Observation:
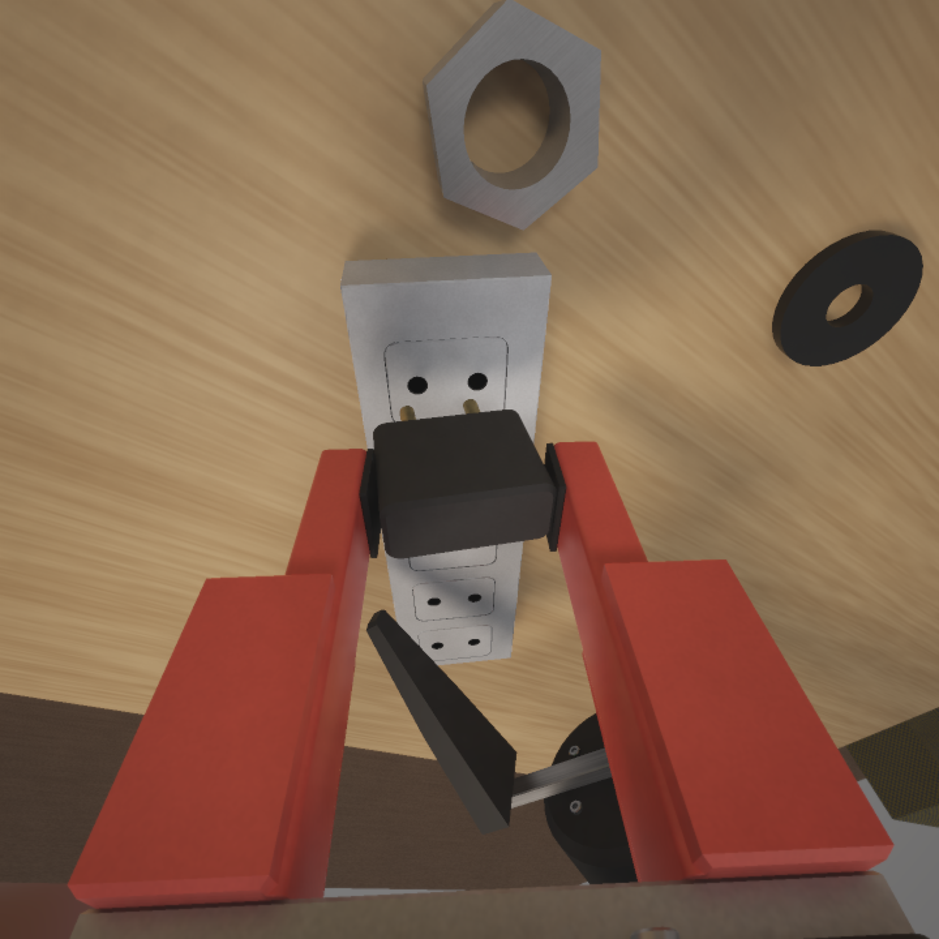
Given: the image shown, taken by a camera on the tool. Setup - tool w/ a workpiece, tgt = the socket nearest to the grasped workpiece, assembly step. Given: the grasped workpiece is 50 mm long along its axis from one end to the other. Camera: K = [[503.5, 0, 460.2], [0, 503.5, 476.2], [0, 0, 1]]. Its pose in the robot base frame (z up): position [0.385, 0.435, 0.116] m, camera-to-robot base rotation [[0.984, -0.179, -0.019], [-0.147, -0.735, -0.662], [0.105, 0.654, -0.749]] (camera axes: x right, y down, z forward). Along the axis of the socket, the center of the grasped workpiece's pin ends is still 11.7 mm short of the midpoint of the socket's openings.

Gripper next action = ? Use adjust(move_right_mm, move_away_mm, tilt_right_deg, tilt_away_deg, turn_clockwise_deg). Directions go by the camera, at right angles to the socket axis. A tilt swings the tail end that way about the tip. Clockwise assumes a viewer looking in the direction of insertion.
adjust(3.9, -0.7, -4, 1, 0)
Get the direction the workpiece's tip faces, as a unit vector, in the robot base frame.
[-0.08, -0.02, -1.00]
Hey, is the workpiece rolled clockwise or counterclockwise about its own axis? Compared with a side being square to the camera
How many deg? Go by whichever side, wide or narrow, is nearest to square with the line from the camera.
11° clockwise
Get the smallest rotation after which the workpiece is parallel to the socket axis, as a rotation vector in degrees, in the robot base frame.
[1, -4, 0]
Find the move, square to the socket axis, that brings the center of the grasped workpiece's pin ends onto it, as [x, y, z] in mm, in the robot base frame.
[3.9, 0.5, 0.0]
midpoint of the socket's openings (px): [447, 383]
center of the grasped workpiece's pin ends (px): [438, 407]
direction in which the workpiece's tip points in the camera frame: [-0.18, -0.63, 0.76]
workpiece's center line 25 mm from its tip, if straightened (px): [445, 460]
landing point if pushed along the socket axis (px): [435, 387]
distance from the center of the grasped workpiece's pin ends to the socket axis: 3.9 mm
